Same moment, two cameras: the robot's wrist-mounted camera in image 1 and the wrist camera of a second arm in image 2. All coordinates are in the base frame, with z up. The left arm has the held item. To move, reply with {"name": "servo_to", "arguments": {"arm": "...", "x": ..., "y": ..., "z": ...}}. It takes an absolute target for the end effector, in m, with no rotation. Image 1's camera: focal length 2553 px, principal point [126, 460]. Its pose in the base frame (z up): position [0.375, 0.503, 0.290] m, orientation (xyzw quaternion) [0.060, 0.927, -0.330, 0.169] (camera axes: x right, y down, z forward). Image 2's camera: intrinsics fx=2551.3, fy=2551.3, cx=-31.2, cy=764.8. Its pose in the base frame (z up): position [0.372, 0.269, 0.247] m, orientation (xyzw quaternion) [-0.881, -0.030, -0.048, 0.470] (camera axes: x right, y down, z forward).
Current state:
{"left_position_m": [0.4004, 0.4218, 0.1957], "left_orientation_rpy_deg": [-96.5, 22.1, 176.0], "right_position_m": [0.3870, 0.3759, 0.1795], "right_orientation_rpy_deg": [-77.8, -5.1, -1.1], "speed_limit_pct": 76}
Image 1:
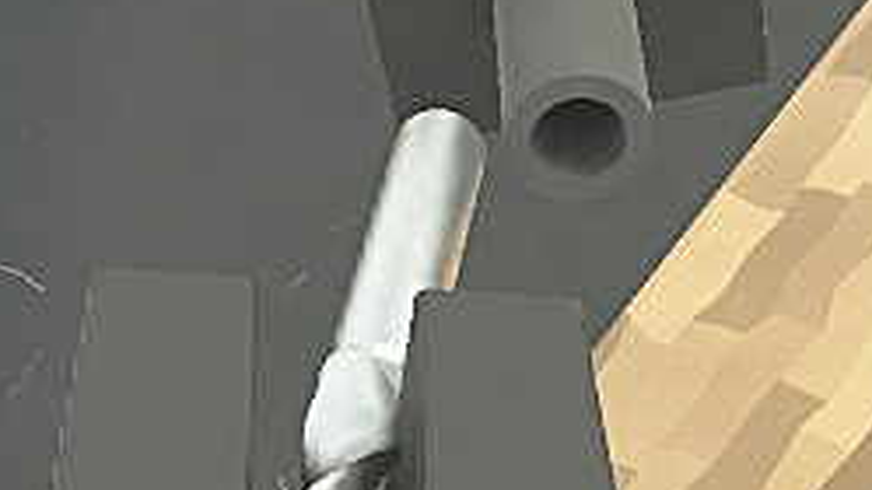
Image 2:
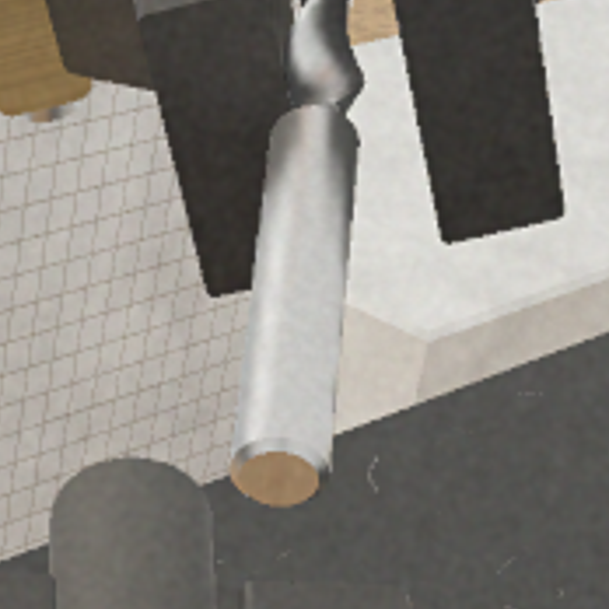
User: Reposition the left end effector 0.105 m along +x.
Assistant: {"name": "servo_to", "arguments": {"arm": "left", "x": 0.5054, "y": 0.4218, "z": 0.1957}}

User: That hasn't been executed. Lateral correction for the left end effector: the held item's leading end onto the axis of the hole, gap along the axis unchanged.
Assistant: {"name": "servo_to", "arguments": {"arm": "left", "x": 0.3927, "y": 0.4224, "z": 0.1930}}
